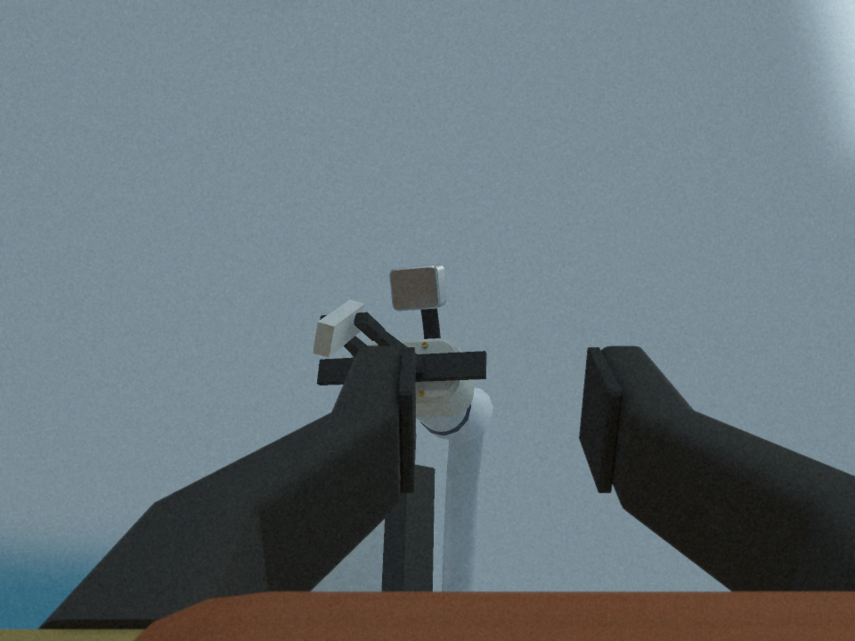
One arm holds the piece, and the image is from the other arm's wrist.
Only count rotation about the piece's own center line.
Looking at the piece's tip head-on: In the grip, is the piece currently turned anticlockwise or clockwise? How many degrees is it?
Clockwise, 19.7°

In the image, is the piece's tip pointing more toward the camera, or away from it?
Toward
